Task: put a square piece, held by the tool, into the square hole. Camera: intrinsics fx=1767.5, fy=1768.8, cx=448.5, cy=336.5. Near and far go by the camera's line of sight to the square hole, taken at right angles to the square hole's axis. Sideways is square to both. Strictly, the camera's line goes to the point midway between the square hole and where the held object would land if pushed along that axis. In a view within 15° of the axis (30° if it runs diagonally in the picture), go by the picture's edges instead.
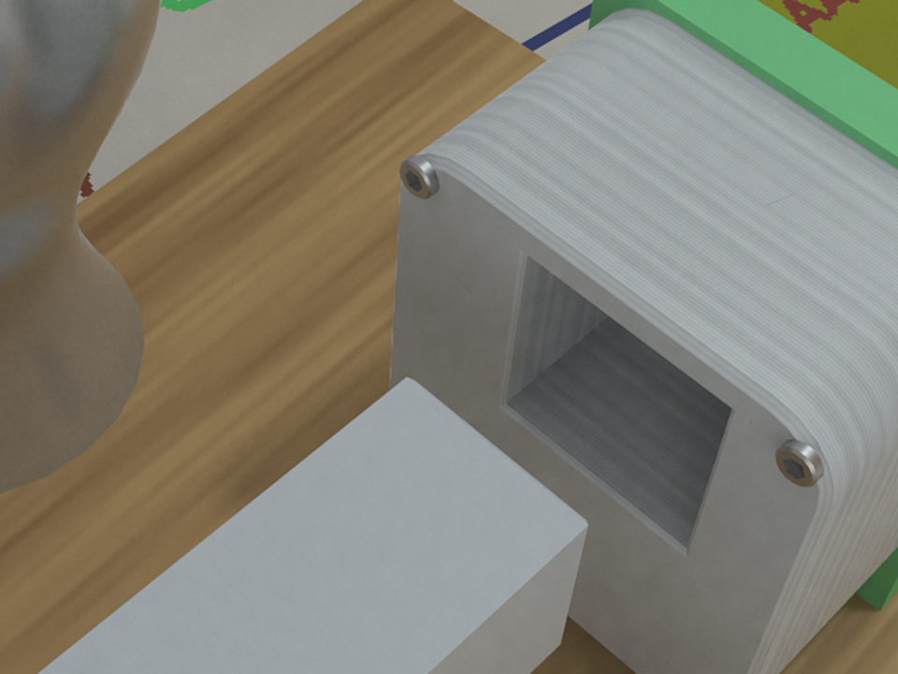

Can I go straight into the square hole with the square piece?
Yes. It's lined up and straight, so push it straight in.
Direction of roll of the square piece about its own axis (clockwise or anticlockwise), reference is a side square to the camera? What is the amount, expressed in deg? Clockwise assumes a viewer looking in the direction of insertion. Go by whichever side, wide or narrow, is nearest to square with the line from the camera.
20° anticlockwise
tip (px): [489, 510]
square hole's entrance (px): [605, 408]
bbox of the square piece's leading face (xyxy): [405, 380, 586, 634]
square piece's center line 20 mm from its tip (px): [385, 602]
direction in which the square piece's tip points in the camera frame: [0.69, -0.55, 0.47]
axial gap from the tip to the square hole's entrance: 24.3 mm
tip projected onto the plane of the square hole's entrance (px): [605, 408]
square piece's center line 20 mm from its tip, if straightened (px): [385, 602]
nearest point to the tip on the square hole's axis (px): [489, 510]
